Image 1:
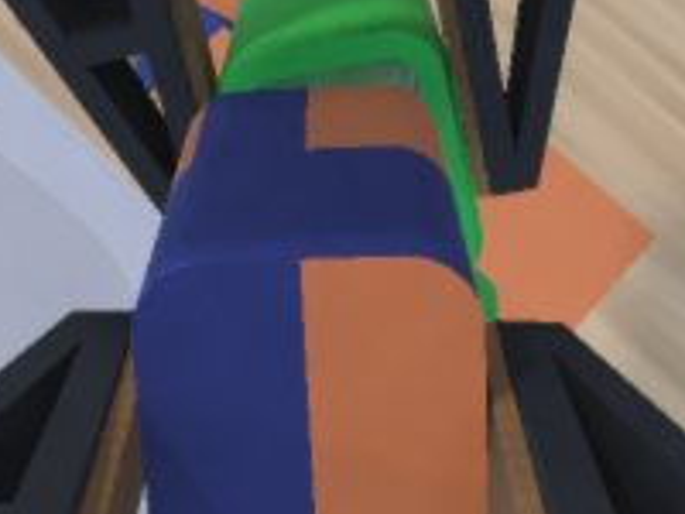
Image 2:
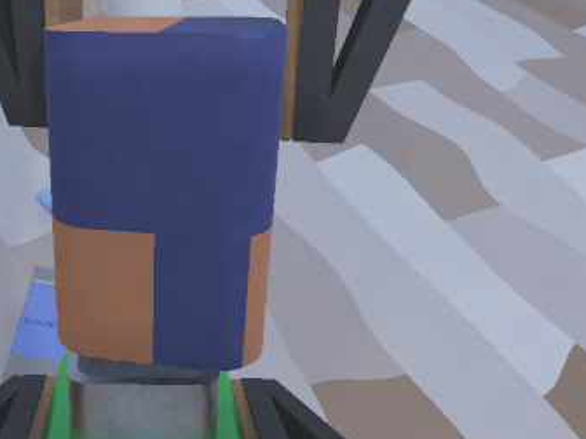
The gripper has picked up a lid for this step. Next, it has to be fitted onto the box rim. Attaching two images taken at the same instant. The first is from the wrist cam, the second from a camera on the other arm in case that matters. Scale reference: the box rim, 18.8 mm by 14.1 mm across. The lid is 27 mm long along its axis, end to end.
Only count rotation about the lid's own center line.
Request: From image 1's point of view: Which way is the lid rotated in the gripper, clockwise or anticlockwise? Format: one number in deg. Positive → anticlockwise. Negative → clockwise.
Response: 4
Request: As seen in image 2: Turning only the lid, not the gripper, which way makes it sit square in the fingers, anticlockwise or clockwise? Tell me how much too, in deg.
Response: clockwise, 4 degrees
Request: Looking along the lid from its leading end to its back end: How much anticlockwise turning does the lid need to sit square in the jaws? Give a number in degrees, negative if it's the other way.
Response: 4
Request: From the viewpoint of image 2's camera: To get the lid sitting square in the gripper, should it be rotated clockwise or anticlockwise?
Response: clockwise
